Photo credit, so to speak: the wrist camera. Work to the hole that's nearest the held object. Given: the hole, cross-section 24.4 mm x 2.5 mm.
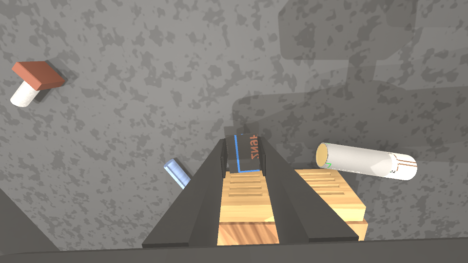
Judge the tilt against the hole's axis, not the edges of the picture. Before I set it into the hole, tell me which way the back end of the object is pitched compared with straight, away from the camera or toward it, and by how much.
Away from the camera by 5°
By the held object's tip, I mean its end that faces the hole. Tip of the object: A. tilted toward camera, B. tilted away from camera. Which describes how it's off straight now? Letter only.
A
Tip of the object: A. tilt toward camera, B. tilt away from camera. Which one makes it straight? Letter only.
B
